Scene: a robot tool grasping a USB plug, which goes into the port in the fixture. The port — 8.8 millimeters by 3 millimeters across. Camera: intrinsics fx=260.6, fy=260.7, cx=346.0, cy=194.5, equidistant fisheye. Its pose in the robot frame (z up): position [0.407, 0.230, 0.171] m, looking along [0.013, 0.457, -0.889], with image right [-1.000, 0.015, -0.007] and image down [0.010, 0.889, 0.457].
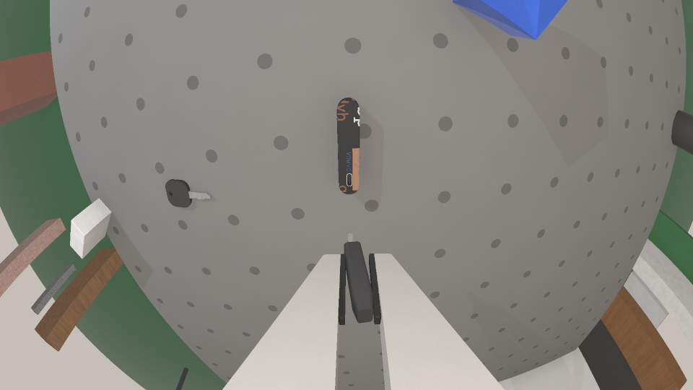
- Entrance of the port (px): (349, 179)
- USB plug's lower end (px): (349, 240)
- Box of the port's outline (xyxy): [347, 174, 351, 185]
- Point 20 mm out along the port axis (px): (349, 193)
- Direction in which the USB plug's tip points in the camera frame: [-0.11, -0.48, 0.87]
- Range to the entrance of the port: 17.6 cm
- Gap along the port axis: 69.3 mm
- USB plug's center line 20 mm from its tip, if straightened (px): (350, 272)
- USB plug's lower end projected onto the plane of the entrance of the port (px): (349, 177)
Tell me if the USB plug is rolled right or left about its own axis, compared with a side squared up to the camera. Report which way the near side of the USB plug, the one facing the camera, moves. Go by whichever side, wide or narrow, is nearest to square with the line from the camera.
Right
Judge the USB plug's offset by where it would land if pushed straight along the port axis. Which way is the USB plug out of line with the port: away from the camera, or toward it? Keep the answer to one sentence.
It is out of line toward the camera.
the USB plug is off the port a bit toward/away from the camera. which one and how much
toward, 2.0 mm
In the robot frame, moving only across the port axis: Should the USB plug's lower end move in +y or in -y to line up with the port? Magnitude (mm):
2.0 mm +y
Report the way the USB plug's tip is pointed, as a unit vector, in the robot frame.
[0.12, -0.03, -0.99]
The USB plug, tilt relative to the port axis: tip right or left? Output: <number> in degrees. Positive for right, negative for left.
-7
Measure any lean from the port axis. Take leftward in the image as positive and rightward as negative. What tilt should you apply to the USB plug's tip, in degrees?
-7°
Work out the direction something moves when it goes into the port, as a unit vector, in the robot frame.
[0.00, 0.00, -1.00]
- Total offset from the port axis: 2.0 mm
